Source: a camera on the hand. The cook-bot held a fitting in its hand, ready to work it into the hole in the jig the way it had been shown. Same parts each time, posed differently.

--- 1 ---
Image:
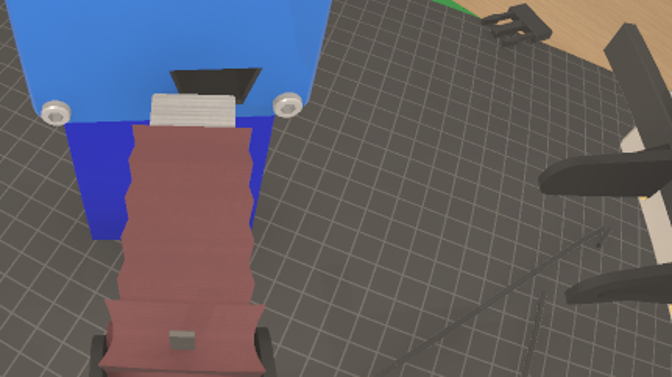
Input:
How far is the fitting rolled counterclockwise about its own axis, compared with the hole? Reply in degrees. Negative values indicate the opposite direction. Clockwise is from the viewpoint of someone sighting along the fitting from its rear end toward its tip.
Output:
+1
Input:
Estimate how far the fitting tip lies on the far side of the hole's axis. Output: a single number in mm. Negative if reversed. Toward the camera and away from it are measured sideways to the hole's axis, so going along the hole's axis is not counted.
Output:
+1.6
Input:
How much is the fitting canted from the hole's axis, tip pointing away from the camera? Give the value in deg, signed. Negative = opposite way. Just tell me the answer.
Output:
-7

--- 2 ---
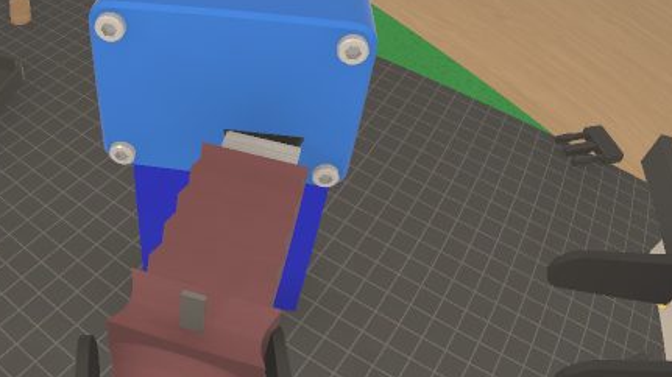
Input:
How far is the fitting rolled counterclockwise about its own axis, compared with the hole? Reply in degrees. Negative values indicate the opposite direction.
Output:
-1
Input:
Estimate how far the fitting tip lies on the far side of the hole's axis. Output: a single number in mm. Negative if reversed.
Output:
-5.3
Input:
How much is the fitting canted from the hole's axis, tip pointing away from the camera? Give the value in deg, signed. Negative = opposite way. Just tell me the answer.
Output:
0

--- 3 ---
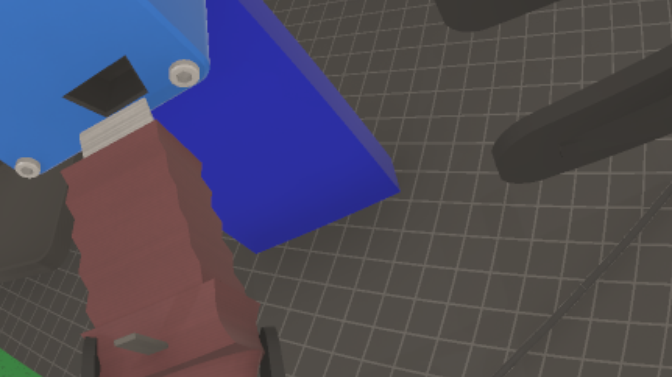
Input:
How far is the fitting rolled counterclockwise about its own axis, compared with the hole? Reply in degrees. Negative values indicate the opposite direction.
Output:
-11
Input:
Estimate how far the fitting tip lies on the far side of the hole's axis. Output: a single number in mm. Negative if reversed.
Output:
+3.2
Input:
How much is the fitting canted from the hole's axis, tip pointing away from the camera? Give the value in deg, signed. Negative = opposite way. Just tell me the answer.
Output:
-3

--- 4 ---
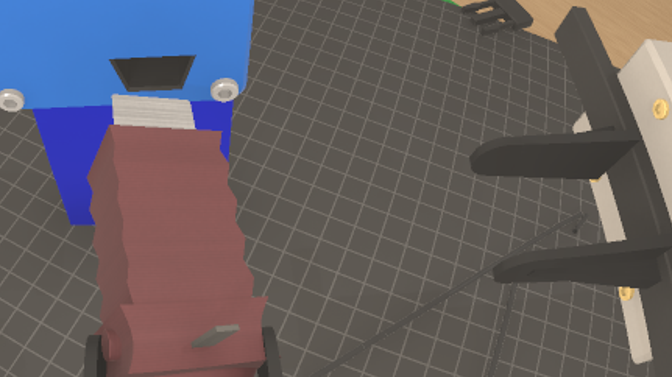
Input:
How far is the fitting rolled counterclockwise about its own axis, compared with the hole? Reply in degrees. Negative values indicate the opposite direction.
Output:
-20
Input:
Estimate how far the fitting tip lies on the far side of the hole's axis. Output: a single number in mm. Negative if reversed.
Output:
-2.5
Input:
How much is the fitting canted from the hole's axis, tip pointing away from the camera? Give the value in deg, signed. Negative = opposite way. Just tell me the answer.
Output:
-6

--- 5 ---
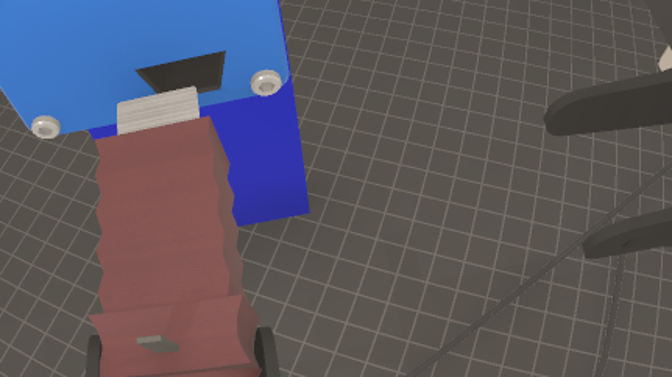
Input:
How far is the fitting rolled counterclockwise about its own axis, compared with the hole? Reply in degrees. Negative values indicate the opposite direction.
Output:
+1
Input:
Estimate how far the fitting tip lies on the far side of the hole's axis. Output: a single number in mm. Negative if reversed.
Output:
+2.6
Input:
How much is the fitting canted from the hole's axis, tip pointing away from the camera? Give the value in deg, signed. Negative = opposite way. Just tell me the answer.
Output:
-8

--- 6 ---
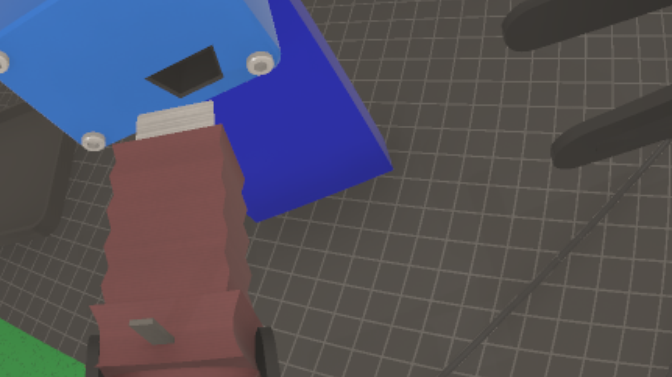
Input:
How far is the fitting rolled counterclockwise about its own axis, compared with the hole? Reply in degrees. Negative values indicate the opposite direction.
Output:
-15
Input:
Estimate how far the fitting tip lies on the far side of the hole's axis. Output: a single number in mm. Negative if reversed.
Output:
-4.8
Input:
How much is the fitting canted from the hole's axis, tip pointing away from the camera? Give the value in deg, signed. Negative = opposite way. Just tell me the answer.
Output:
-2

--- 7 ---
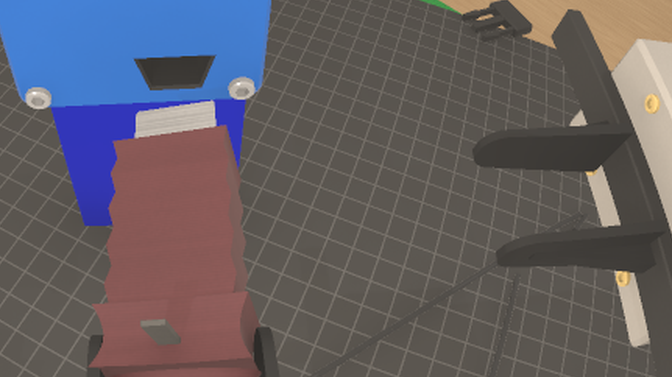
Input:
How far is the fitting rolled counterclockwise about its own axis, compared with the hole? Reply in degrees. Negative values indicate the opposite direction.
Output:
+12
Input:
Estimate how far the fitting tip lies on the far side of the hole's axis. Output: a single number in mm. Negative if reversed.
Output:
-3.8
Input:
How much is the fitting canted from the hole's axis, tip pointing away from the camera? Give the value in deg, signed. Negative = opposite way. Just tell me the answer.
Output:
-2

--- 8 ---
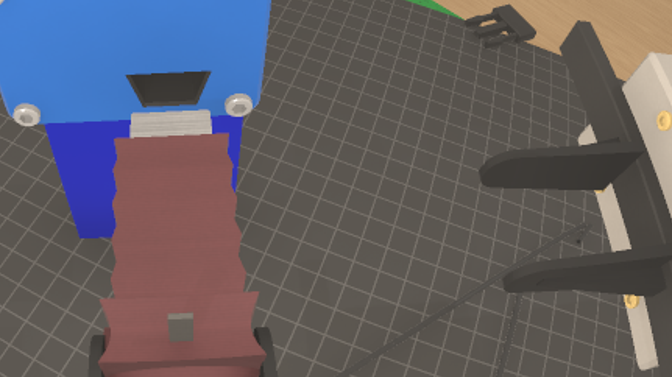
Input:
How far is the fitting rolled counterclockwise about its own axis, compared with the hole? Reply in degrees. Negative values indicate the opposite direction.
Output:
0
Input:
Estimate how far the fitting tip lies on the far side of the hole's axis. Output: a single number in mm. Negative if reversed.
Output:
0.0
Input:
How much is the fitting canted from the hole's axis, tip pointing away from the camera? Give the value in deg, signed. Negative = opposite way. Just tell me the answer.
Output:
0
